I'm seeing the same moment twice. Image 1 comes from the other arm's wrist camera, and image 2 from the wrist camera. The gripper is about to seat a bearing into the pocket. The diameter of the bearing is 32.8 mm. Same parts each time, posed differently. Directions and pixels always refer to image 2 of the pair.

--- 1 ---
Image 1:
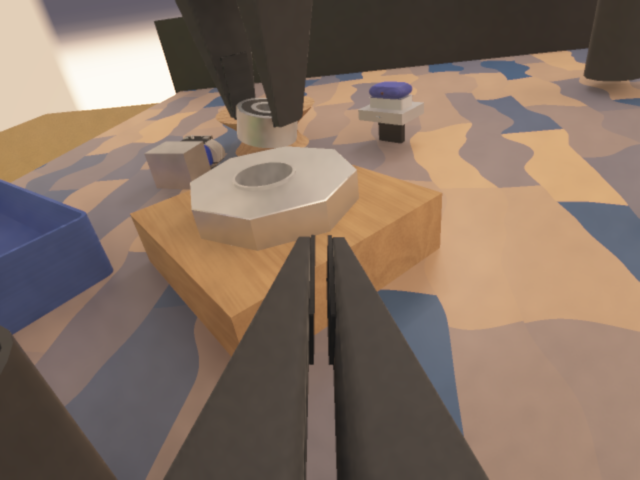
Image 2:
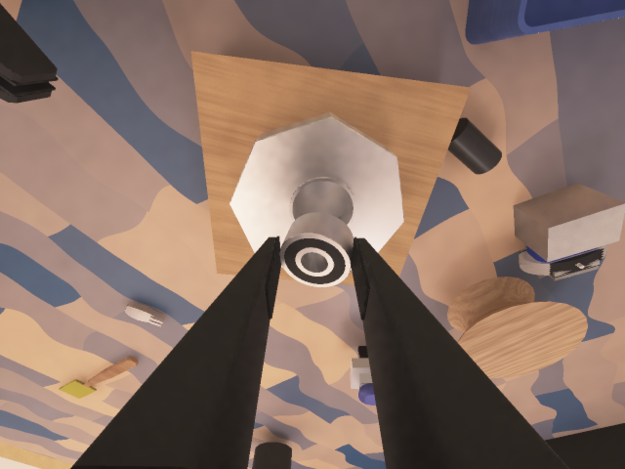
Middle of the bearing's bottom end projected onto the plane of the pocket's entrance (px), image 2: [319, 220]

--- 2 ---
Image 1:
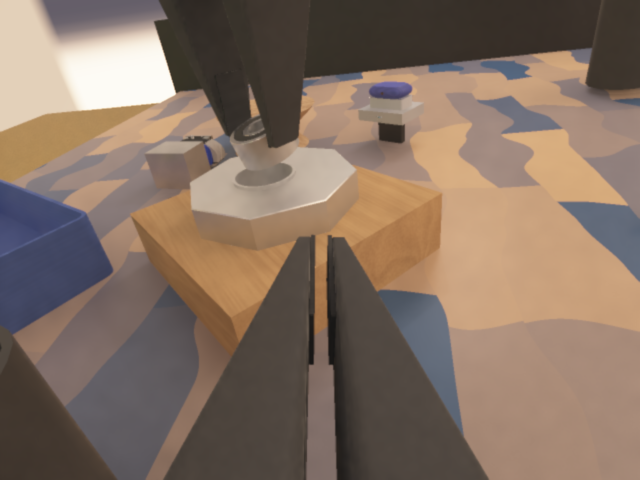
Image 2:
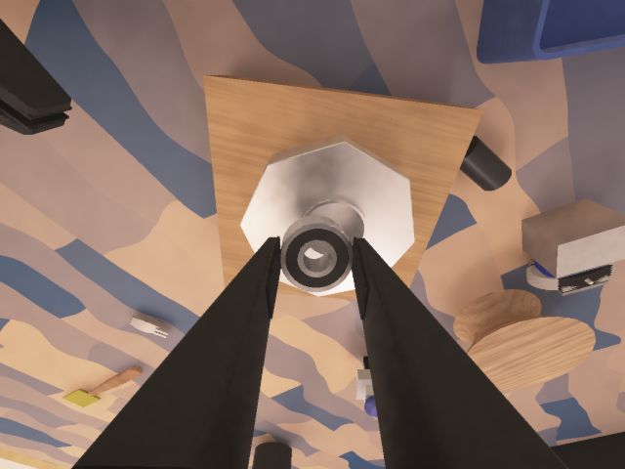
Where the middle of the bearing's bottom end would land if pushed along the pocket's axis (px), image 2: [314, 232]
